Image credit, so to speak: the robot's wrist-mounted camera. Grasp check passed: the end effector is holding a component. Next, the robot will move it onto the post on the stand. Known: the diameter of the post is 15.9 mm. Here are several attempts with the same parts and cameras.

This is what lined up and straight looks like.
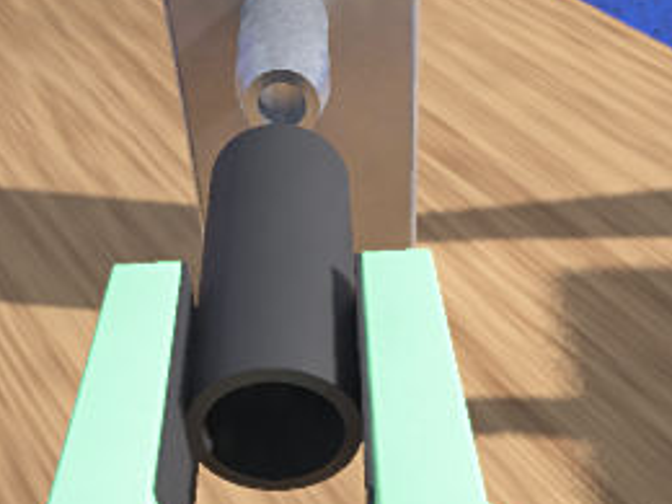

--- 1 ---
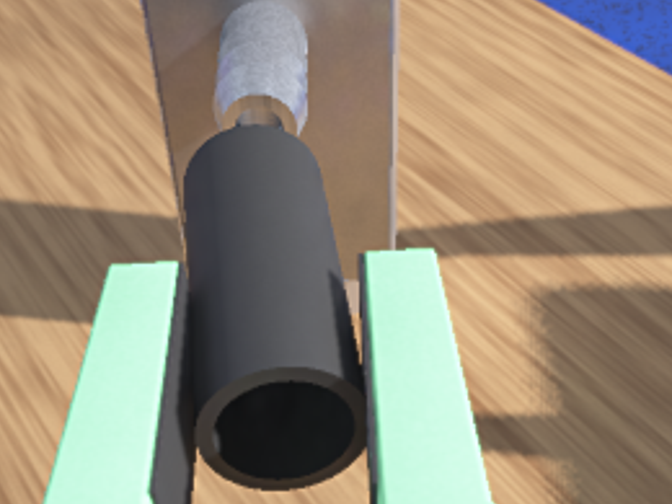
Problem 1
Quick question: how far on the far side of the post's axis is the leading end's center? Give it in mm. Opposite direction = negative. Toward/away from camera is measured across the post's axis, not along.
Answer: -3.3
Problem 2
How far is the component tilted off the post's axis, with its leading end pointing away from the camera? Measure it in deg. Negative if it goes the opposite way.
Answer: 1
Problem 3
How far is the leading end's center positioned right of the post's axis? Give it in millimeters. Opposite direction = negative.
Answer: -0.5
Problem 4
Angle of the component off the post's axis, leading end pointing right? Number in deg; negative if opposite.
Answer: -6
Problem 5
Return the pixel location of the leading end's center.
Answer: [253, 187]
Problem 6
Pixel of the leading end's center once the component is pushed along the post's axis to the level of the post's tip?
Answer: [257, 110]

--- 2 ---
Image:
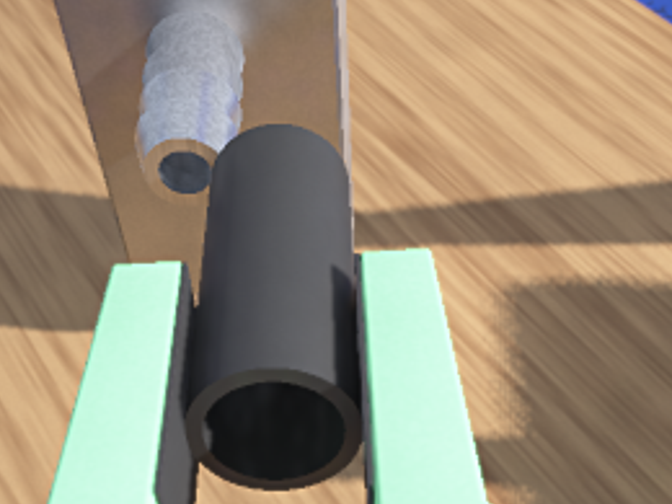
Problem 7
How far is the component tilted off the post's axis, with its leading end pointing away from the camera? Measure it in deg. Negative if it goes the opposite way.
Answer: 7
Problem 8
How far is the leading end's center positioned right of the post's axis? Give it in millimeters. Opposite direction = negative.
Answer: 13.9
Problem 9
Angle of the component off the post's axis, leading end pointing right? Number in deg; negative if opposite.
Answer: 1
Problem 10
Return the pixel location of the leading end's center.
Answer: [280, 186]
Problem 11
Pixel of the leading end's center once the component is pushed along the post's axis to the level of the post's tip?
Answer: [280, 172]

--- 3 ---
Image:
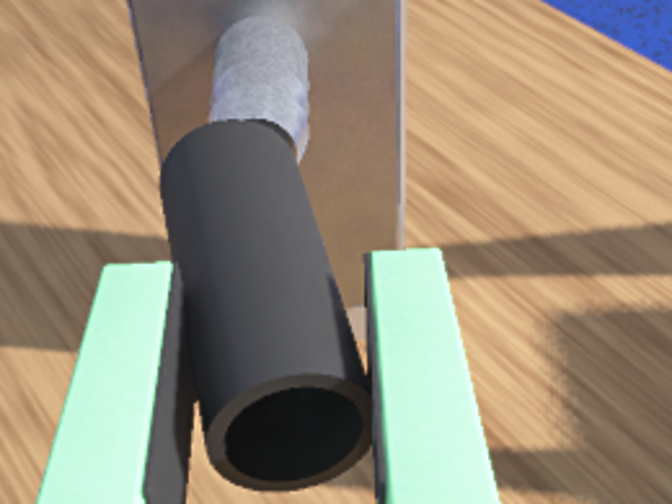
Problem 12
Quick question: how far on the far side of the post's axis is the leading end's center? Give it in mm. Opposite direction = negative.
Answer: -0.7
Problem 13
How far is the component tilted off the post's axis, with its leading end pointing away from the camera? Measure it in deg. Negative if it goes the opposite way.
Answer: -1
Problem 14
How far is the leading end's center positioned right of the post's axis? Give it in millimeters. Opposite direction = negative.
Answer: -3.8
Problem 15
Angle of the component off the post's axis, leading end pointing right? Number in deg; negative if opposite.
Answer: -11
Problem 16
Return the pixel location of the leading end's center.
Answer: [229, 181]
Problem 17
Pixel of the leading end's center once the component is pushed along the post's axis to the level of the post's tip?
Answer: [232, 149]
